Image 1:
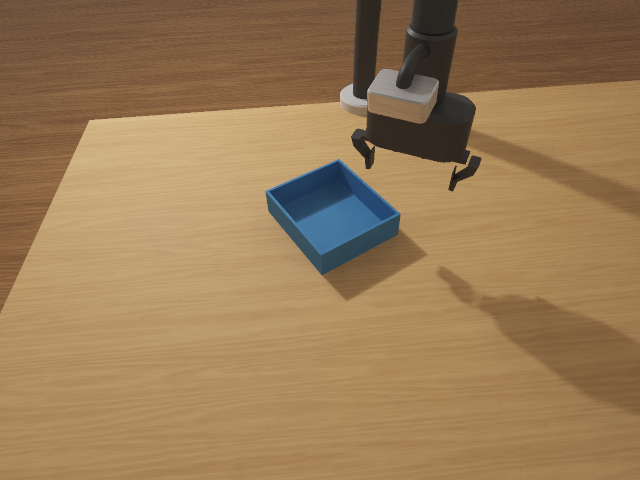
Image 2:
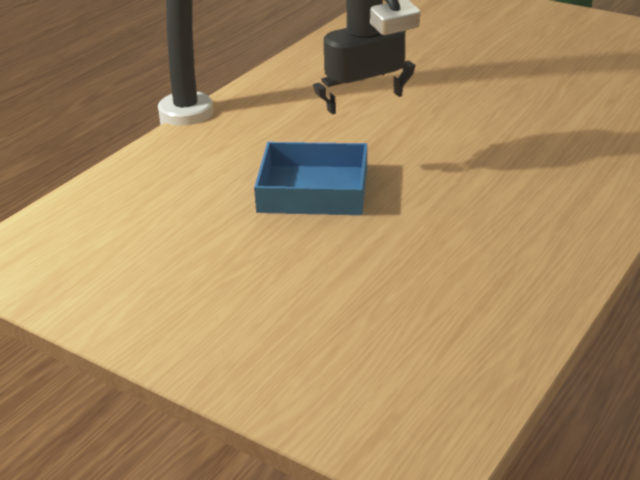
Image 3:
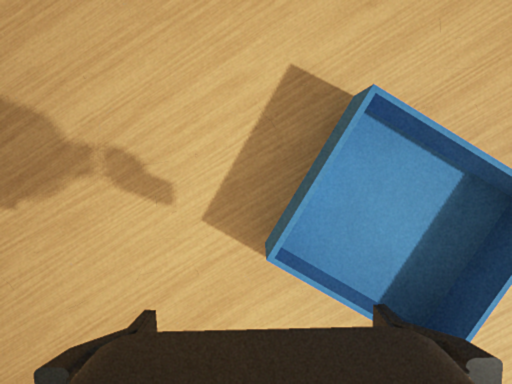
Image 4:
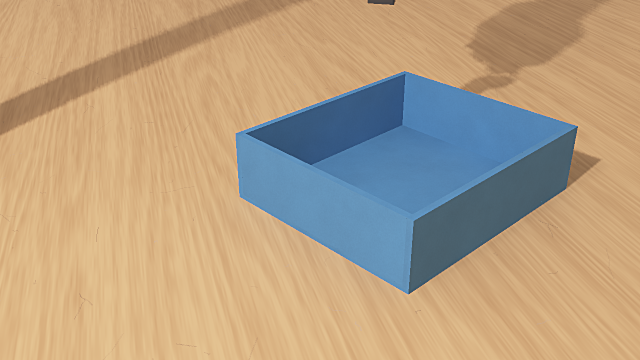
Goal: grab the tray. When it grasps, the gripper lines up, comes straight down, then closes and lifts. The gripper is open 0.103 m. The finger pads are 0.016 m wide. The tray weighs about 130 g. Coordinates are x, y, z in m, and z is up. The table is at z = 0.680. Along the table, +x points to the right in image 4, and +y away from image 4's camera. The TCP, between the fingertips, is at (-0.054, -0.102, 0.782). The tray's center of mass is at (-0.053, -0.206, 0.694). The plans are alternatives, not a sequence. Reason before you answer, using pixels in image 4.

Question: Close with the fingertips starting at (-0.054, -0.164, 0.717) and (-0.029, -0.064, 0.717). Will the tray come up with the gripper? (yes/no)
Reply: Open fingertips: (400, 108) and (420, 57)
Their height above the table: 0.037 m
Way in: clear.
The fingers overlap it by 0.004 m from their tips.
Width at the pads: 0.012 m
Once gripped, the pads press on it about 15° from head-on.
Weight: about 130 g
Center of mass: (405, 172), 0.093 m horizontally from the middle of where it's gripped
The pads can hold that.
Answer: yes

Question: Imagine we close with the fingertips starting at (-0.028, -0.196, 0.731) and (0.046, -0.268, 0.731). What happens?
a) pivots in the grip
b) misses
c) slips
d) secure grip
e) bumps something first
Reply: Open fingertips: (450, 109) and (625, 165)
Their height above the table: 0.051 m
Way in: clear.
Between the pads: nothing. They close 0.009 m short of it.
Answer: b

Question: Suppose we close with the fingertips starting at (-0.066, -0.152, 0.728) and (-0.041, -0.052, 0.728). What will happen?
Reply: Open fingertips: (378, 86) and (402, 38)
Their height above the table: 0.048 m
Way in: clear.
Between the pads: nothing. They close 0.006 m short of it.
Answer: The fingers miss it, and close on air.

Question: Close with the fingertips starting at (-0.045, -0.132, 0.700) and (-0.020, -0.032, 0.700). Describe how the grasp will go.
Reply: Open fingertips: (406, 113) and (424, 64)
Their height above the table: 0.020 m
Way in: clear.
The fingers overlap it by 0.022 m from their tips.
Width at the pads: 0.012 m
Once gripped, the pads press on it about 15° from head-on.
Weight: about 130 g
Center of mass: (405, 172), 0.093 m horizontally from the middle of where it's gripped
The pads can hold that.
Answer: It's held firmly, and lifts cleanly.

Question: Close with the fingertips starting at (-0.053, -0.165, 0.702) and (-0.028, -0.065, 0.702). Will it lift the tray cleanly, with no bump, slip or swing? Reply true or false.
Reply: Open fingertips: (400, 131) and (419, 76)
Their height above the table: 0.022 m
Way in: clear.
The fingers overlap it by 0.020 m from their tips.
Width at the pads: 0.013 m
Once gripped, the pads press on it about 10° from head-on.
Weight: about 130 g
Center of mass: (405, 172), 0.093 m horizontally from the middle of where it's gripped
The pads can hold that.
Answer: true

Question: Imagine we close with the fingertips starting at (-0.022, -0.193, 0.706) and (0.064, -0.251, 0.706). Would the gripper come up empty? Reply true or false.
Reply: Open fingertips: (456, 145) and (636, 192)
Their height above the table: 0.026 m
Way in: clear.
The fingers overlap it by 0.016 m from their tips.
Width at the pads: 0.007 m
Once gripped, the pads press on it head-on.
Weight: about 130 g
Center of mass: (405, 172), 0.076 m horizontally from the middle of where it's gripped
The pads can hold that.
Answer: false
